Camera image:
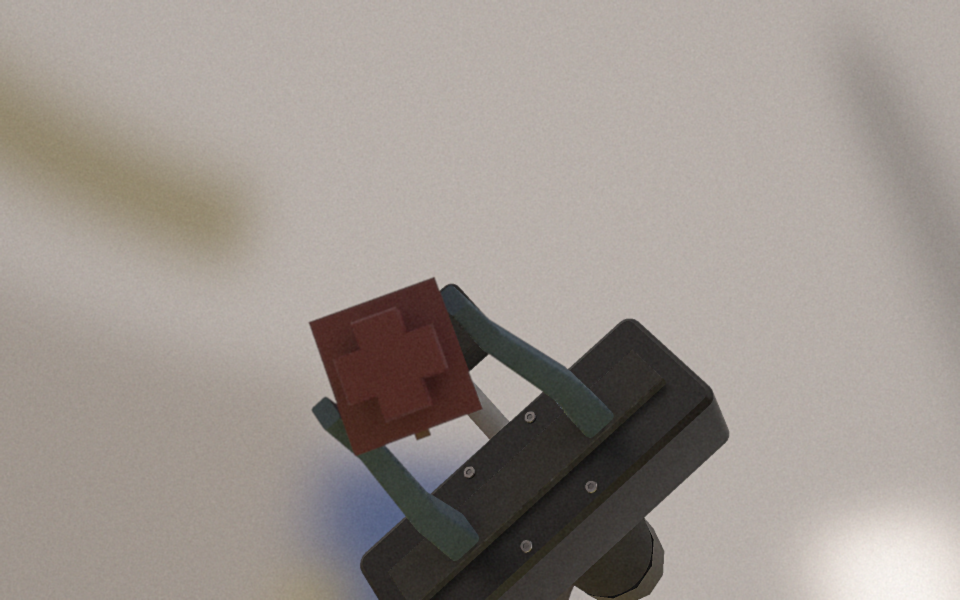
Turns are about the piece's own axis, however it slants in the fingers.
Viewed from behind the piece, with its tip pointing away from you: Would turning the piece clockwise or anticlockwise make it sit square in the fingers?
Clockwise

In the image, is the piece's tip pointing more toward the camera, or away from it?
Toward
